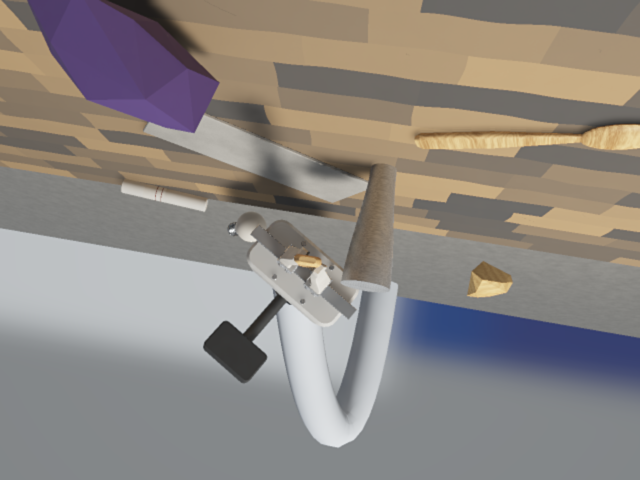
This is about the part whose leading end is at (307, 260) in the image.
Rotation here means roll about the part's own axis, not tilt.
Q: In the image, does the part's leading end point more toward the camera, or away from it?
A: Toward
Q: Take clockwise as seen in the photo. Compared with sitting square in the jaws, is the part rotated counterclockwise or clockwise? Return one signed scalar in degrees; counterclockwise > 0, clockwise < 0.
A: 31.8
